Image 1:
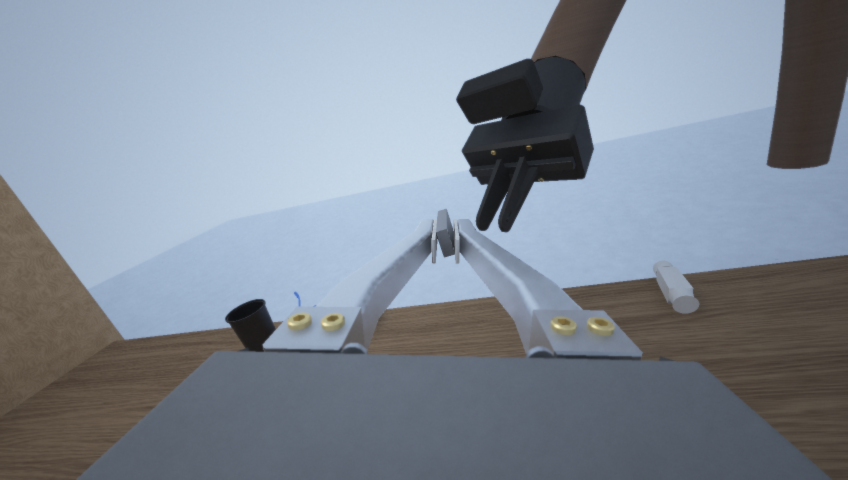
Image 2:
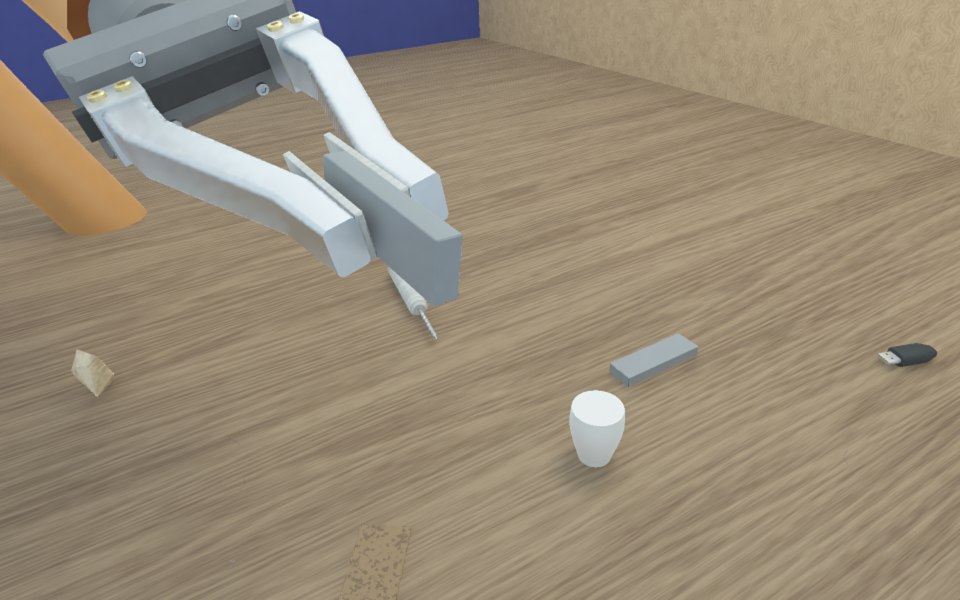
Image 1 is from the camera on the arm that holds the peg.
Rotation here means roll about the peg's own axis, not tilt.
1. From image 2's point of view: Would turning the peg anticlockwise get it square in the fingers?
yes
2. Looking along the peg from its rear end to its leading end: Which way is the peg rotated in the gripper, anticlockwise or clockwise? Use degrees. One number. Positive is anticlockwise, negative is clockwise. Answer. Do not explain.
17
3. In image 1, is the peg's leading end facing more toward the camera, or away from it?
away
